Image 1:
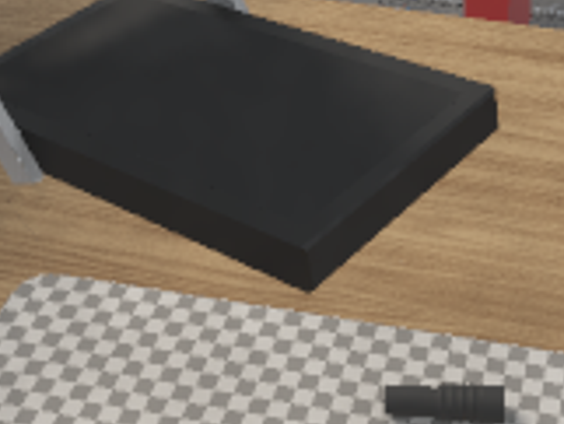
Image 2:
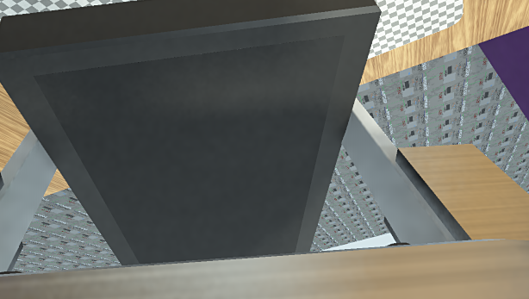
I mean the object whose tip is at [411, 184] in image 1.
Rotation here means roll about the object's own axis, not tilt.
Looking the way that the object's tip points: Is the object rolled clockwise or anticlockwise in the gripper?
Anticlockwise

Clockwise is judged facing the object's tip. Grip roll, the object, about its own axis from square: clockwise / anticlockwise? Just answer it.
Clockwise
